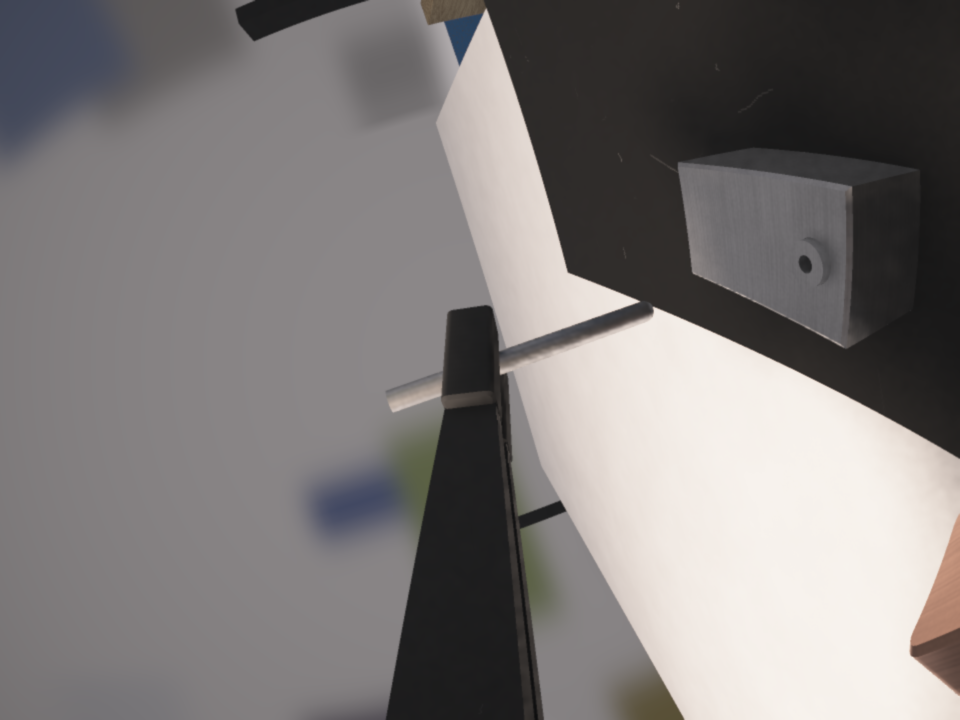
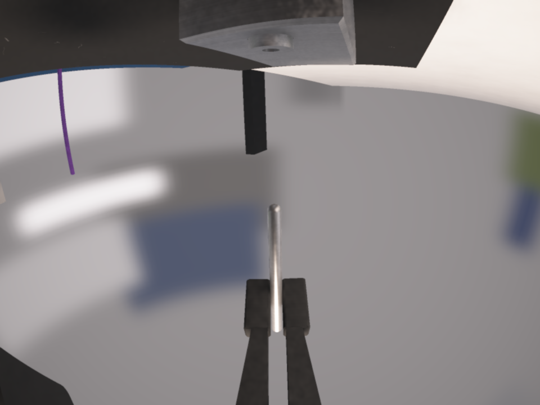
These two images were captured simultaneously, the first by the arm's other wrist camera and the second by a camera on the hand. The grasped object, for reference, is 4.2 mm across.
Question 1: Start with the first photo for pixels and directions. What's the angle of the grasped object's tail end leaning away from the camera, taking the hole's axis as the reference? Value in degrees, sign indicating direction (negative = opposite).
0
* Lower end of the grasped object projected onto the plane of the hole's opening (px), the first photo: (797, 256)
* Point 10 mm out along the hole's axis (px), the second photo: (272, 88)
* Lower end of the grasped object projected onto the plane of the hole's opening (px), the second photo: (269, 52)
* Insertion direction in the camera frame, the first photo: [0.94, -0.33, 0.06]

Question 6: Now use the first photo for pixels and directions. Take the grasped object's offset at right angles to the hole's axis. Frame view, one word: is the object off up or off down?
up
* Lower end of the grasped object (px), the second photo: (274, 204)
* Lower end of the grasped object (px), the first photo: (652, 308)
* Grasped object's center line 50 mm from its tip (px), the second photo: (276, 323)
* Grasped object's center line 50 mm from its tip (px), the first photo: (404, 396)
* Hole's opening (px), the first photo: (805, 264)
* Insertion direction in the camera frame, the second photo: [-0.03, -0.93, -0.38]

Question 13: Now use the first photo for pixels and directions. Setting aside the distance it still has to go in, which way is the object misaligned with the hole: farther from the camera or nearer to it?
Farther

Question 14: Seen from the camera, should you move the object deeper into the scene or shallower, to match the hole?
Shallower
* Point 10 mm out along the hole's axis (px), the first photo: (777, 275)
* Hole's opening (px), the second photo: (270, 50)

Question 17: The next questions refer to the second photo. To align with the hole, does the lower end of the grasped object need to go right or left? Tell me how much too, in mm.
Right, 0.3 mm
